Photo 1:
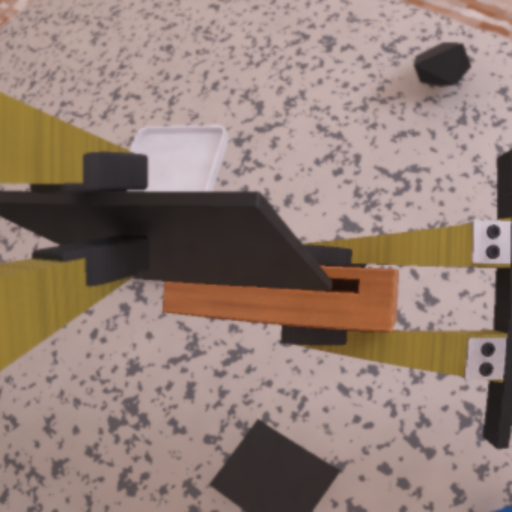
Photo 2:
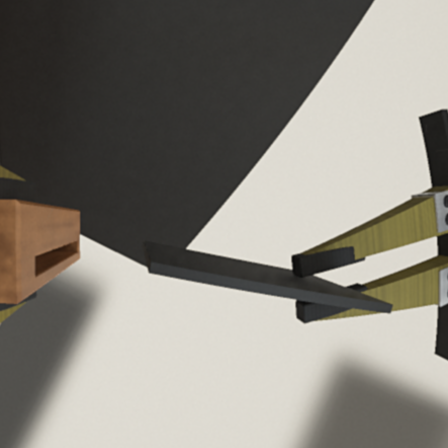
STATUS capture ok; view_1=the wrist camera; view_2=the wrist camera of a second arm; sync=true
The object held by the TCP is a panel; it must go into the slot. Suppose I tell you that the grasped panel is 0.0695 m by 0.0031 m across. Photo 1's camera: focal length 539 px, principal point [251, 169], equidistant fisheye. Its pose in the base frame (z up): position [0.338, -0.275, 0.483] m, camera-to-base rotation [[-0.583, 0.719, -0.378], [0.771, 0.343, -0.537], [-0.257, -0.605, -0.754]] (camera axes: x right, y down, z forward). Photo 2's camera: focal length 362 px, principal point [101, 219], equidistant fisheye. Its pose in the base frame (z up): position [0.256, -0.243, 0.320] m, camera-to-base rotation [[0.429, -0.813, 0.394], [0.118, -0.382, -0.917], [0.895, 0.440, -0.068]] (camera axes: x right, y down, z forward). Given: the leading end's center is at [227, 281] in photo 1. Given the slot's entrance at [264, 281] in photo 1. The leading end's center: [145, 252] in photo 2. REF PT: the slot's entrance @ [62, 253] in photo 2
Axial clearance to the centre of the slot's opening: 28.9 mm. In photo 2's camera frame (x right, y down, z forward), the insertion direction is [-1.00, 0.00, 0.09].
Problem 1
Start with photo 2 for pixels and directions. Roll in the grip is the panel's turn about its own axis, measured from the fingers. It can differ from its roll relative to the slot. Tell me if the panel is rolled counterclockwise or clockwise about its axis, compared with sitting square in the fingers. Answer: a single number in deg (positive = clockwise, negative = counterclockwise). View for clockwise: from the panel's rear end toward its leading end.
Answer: 0
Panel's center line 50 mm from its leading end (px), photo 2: [273, 277]
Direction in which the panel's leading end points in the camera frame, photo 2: [-0.98, -0.20, 0.08]
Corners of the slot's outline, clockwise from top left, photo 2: [35, 256], [78, 240], [78, 251], [35, 276]
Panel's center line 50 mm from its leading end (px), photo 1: [160, 241]
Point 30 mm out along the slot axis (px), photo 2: [148, 254]
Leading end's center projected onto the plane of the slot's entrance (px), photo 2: [64, 251]

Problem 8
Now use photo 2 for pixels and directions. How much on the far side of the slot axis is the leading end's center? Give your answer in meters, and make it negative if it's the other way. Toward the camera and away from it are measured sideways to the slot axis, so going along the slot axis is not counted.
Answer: 0.0041

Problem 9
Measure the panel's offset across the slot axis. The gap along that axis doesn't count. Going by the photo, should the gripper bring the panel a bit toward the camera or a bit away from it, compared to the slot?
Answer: A bit toward the camera, 4.1 mm.
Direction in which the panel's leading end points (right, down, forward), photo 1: [0.29, 0.38, 0.88]
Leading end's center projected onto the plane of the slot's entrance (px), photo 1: [253, 281]

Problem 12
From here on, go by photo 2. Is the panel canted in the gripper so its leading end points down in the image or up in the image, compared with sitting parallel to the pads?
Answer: Up

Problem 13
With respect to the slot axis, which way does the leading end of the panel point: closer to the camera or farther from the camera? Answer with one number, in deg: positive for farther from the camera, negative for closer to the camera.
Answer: -1

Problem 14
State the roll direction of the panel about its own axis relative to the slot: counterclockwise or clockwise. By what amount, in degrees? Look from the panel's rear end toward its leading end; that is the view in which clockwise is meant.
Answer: Counterclockwise, 1°

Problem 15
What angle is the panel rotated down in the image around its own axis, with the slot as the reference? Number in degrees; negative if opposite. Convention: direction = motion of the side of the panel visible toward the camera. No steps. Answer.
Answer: 1

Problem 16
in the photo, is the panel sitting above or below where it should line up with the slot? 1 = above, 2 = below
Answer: 1
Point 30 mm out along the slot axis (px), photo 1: [238, 281]

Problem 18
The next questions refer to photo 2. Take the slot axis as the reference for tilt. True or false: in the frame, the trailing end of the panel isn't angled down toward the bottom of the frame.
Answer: False

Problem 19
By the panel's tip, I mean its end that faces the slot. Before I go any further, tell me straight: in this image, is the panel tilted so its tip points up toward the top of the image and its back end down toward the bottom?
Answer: Yes
